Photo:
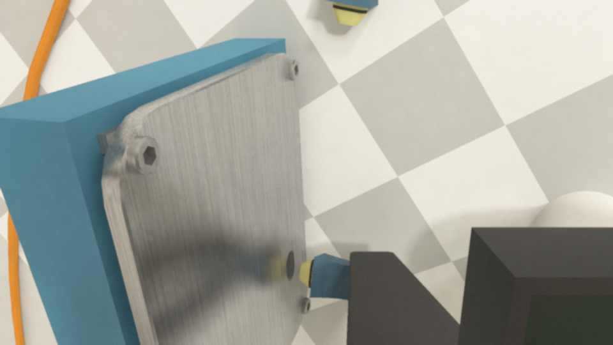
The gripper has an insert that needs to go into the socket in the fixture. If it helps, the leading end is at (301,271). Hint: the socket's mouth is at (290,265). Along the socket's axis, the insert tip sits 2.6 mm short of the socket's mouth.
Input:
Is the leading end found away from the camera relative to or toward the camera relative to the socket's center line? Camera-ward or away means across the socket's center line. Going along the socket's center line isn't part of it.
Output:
Away
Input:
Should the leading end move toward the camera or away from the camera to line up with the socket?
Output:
Toward
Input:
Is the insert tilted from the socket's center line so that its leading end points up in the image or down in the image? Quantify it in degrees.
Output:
0 degrees
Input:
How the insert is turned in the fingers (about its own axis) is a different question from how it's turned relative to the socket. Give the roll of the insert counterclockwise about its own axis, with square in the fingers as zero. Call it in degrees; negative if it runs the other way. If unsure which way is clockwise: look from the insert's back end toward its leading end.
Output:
-20
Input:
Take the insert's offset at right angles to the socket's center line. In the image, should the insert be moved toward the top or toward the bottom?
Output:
Top
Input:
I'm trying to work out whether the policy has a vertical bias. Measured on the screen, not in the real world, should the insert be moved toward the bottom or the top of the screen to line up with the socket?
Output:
Top
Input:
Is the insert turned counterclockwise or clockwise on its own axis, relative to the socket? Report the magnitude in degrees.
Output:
Clockwise, 28 degrees
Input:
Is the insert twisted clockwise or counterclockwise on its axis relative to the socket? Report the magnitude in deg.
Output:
Clockwise, 28 degrees
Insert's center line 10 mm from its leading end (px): (331,276)
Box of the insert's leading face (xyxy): [299, 263, 303, 280]
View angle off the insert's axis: 73 degrees
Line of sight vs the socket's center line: 72 degrees
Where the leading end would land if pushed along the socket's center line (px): (293,270)
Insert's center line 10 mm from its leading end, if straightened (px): (331,276)
